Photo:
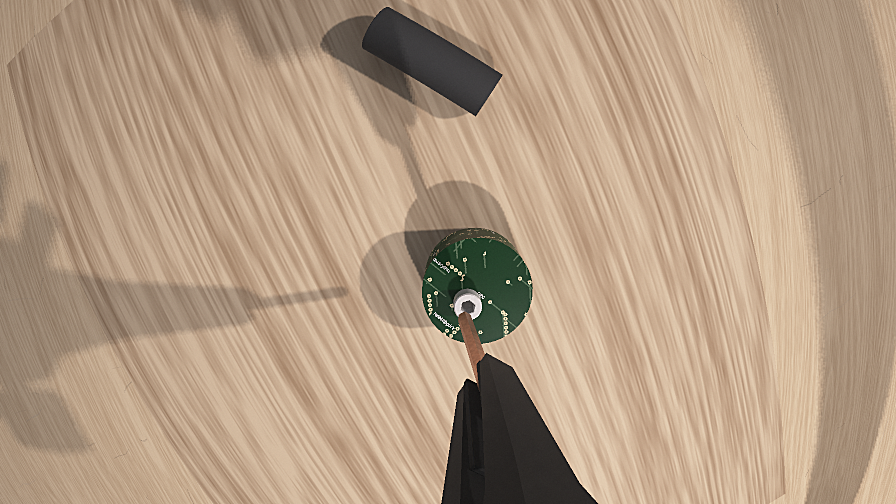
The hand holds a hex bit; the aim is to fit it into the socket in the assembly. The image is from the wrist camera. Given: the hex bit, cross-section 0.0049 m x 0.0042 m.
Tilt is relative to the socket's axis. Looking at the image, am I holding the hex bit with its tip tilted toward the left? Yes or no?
Yes

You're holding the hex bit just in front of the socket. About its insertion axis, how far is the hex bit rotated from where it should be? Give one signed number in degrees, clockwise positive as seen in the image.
-8.5°

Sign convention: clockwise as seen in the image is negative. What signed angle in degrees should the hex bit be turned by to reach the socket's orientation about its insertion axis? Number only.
-8.5

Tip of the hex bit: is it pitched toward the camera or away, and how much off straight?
Toward, 6.1°

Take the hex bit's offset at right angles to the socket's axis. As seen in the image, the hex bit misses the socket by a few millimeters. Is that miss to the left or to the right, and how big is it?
To the left, 2 mm

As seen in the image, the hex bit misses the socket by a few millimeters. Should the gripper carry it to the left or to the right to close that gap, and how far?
To the right, 2 mm
